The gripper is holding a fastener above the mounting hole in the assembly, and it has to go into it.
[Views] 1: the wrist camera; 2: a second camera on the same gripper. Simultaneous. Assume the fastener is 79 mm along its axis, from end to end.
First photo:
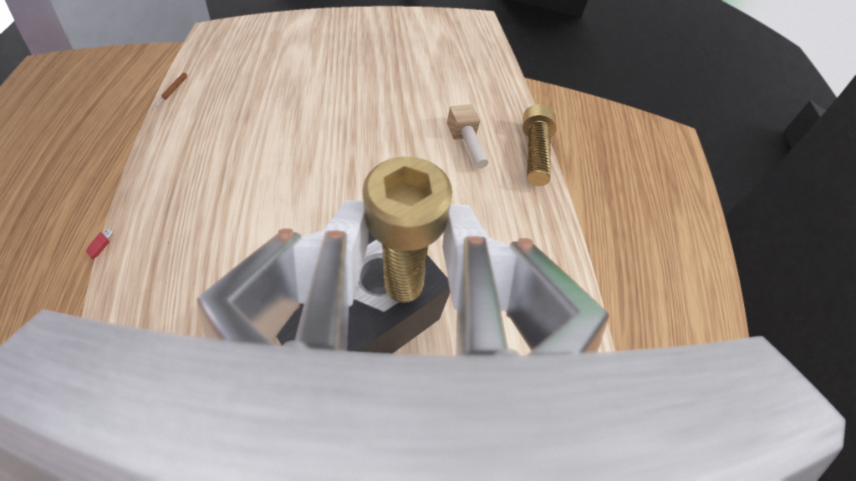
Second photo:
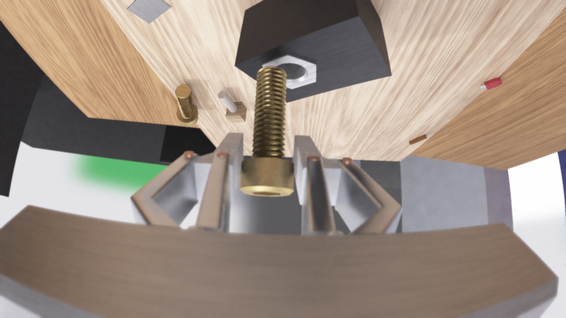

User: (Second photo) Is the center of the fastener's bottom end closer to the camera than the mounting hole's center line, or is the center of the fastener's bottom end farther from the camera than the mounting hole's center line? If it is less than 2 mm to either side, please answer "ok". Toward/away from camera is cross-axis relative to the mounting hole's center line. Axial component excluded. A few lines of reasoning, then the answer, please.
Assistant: The second photo: tip at (271, 73), mounting hole at (290, 73)
The first photo: tip at (403, 285), mounting hole at (379, 274)
Let g be the gap along the axis, d the offset away from the second photo's camera, and s the offset to the right in the second photo
s ≈ -12.5 mm
In the second photo it looks 0.4 mm out along the axis: 0.82 g + 0.57 d + 0.02 s = 0.4
In the first photo it looks -5.9 mm out along the axis: 0.42 g + 0.91 d + 0.05 s = -5.9
Solving: g = 7.1 mm, d = -9.1 mm
Final answer: closer
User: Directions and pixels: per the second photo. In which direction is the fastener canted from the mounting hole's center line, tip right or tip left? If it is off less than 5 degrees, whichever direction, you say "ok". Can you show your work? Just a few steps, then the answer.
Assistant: Tip at (271, 73)
50 mm back along its center line: (268, 145)
If it were straight, that would be at (266, 144)
The difference has a component of 2.5 px right
At about 1.69 px/mm, that's 2.5 / 1.69 = 1.5 mm
Its tail end leans asin(1.5 / 50) = 2° that way, so its tip points left
Final answer: ok
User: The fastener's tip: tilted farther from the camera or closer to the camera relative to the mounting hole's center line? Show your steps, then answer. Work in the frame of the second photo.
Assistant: If it were straight, the fastener would be seen about 56° from end-on
It's seen about 58° from end-on
Its tail end leans 58 - 56 = 2° farther from the camera, so its tip points closer to the camera
Final answer: closer
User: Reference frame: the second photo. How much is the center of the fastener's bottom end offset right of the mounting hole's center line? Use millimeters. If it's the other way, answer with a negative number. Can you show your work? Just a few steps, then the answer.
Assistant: Tip at (271, 73), mounting hole at (290, 73)
Gap along the axis ≈ 7.2 mm
Pushed straight in, it lands at (272, 64)
Its miss has a component of 18.1 px left
Scale that way ≈ 1.45 px/mm
Offset = 18.1 / 1.45 = 12.5 mm
Final answer: -12.5
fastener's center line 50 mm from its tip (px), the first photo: (405, 231)
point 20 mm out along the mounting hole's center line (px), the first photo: (379, 257)
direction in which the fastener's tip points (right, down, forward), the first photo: [-0.06, 0.53, 0.85]
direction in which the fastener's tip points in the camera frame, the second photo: [0.03, -0.97, 0.25]
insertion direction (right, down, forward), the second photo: [0.06, -0.96, 0.28]
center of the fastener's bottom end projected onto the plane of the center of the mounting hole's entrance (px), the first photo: (403, 290)
